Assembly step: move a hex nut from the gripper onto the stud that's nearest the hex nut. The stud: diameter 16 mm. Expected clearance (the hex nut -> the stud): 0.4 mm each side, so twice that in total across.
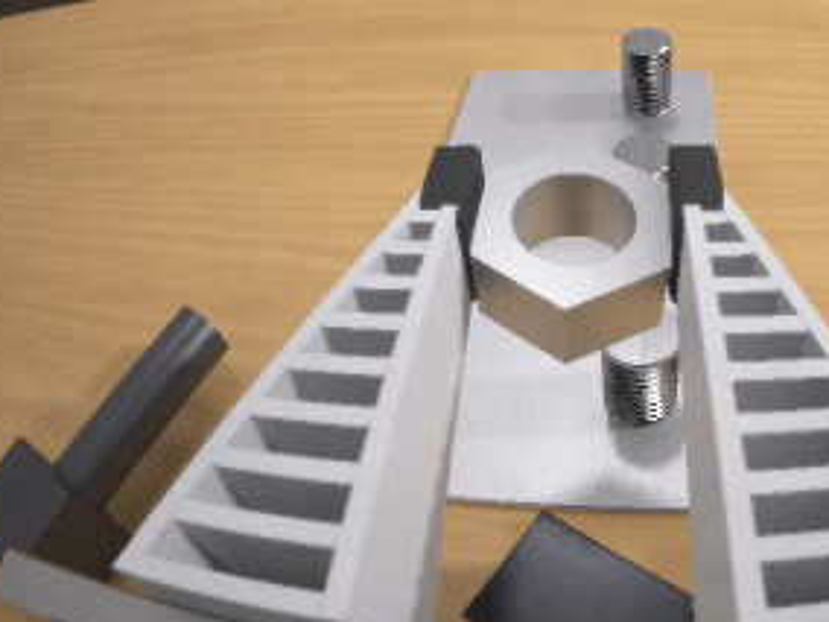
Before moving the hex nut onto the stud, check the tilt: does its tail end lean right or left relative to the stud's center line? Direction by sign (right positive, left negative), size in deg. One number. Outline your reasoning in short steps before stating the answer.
Bottom at (573, 278)
10 mm back along its center line: (573, 234)
If it were straight, that would be at (568, 232)
The difference has a component of 5.6 px right
At about 7.3 px/mm, that's 5.6 / 7.3 = 0.8 mm
Its tail end leans asin(0.8 / 10) = 5° that way, so its bottom points left
Answer: 5
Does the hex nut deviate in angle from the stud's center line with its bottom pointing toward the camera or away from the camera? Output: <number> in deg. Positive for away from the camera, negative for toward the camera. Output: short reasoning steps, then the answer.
Bottom at (573, 278)
10 mm back along its center line: (573, 234)
If it were straight, that would be at (568, 232)
The difference has a component of 2.5 px toward the camera
At about 5.31 px/mm, that's 2.5 / 5.31 = 0.5 mm
Its tail end leans asin(0.5 / 10) = 3° that way, so its bottom points away from the camera
Answer: 3
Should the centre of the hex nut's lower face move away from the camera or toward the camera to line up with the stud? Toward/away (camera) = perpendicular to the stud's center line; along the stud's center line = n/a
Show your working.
Bottom at (573, 278), stud at (640, 332)
Gap along the axis ≈ 28.8 mm
Pushed straight on, it lands at (584, 380)
Its miss has a component of 45.0 px toward the camera
Scale that way ≈ 4.51 px/mm
Offset = 45.0 / 4.51 = 10.0 mm
Answer: away
